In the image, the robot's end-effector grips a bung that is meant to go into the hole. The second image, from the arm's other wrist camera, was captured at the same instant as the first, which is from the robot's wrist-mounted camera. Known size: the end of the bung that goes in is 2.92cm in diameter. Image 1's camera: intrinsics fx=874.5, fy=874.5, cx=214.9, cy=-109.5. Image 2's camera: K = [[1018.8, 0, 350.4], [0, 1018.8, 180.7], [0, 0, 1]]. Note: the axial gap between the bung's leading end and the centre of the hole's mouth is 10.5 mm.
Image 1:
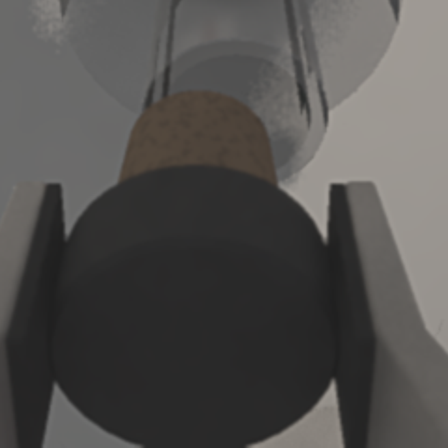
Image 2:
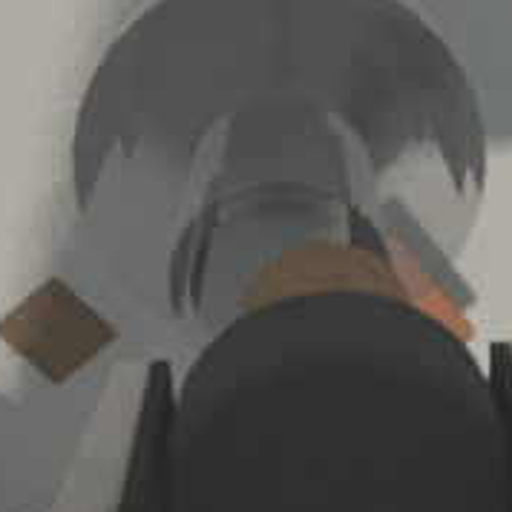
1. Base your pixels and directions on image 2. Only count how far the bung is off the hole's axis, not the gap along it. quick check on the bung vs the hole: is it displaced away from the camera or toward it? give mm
away from the camera, 0.8 mm

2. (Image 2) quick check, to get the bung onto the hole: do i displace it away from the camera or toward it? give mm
toward the camera, 0.8 mm
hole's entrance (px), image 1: [235, 119]
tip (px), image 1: [199, 150]
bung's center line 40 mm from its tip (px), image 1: [194, 333]
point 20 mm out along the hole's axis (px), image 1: [237, 189]
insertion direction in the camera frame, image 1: [0.00, -0.37, 0.93]
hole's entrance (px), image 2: [281, 284]
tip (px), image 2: [326, 319]
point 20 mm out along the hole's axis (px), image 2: [280, 349]
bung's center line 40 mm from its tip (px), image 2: [339, 489]
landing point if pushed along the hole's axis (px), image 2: [323, 287]
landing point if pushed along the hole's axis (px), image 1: [200, 115]
